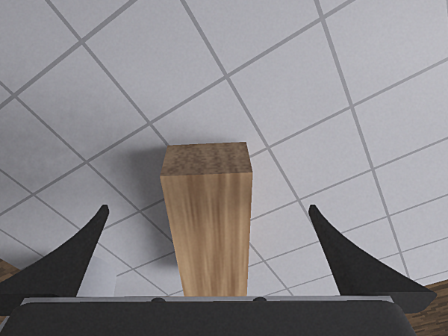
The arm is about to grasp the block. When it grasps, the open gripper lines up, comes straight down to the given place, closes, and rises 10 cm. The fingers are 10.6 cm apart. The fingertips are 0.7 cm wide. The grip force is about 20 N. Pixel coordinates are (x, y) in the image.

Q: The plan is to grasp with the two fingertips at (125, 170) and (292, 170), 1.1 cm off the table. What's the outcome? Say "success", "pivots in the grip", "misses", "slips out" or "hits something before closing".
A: success
